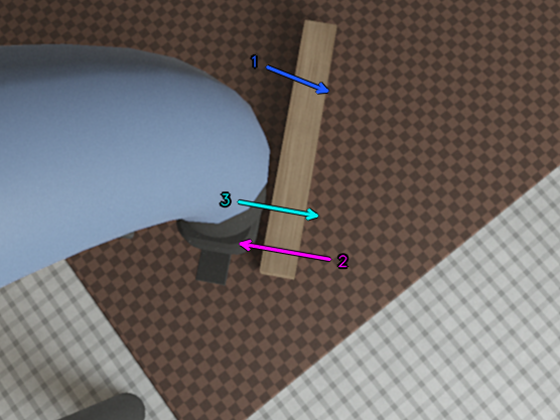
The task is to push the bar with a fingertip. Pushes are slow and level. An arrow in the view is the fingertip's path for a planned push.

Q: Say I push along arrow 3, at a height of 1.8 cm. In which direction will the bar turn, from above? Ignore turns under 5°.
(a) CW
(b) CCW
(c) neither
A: b
